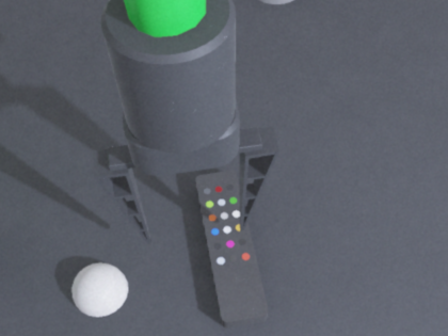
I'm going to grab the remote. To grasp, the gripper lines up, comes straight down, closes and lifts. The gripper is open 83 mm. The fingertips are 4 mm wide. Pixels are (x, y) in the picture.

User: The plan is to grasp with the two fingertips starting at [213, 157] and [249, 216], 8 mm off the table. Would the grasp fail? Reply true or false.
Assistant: true
